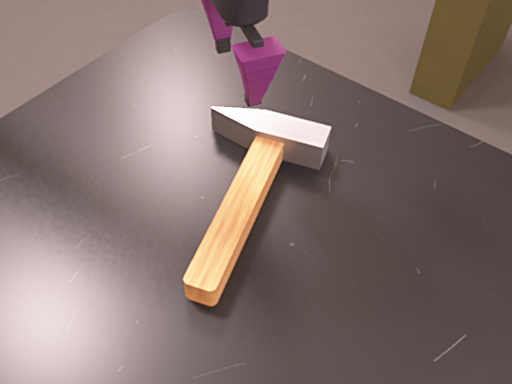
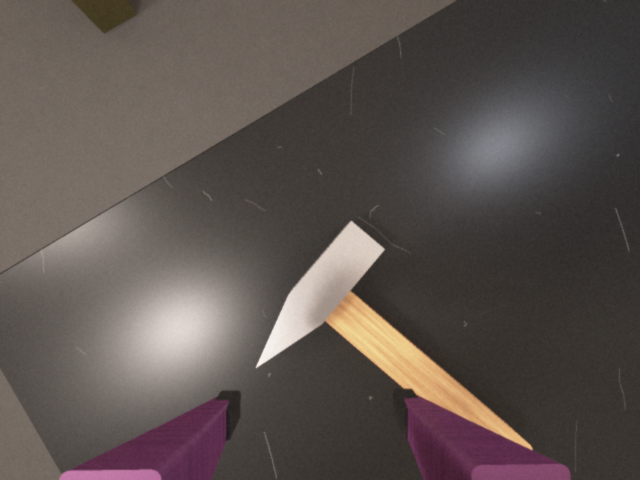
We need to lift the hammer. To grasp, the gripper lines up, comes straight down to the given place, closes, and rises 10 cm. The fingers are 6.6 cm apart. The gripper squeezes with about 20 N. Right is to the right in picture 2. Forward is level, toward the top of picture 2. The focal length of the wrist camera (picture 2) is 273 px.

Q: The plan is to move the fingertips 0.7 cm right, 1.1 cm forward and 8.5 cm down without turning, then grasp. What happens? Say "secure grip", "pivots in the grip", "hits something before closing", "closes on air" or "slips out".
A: hits something before closing

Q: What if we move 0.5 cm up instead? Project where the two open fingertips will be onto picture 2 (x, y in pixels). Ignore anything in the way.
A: (237, 410) and (396, 408)

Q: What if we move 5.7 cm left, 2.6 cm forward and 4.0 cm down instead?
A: (161, 320) and (275, 319)

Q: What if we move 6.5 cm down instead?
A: (267, 349) and (366, 348)

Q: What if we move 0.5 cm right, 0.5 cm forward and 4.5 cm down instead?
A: (271, 353) and (380, 352)

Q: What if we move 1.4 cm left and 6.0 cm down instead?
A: (245, 351) and (346, 351)

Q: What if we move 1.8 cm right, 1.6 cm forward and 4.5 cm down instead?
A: (291, 333) and (401, 332)

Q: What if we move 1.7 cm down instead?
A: (250, 384) and (383, 383)

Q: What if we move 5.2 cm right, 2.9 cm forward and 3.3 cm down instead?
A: (351, 317) and (468, 316)
